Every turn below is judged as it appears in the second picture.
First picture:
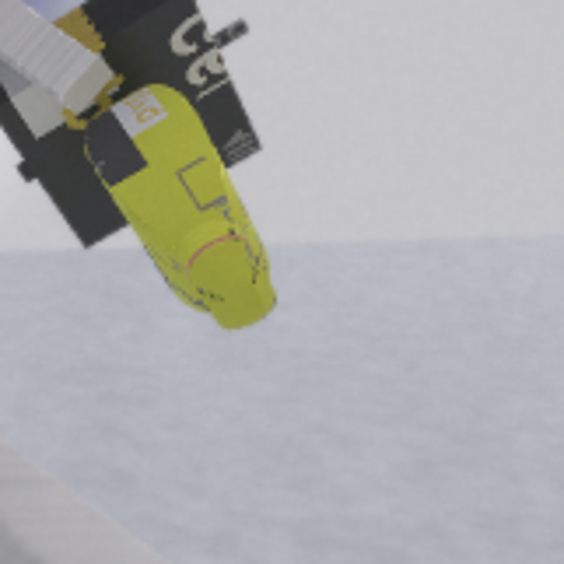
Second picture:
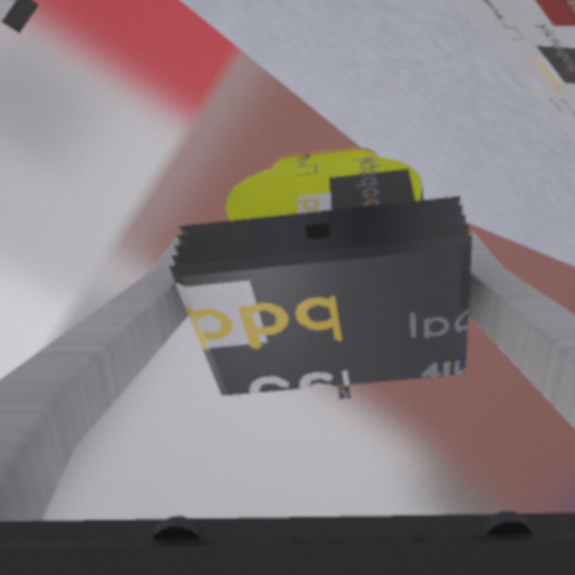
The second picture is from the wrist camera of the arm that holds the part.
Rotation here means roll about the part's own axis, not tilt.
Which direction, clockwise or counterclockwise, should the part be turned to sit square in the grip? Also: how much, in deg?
7° clockwise
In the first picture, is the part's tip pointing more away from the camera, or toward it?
toward
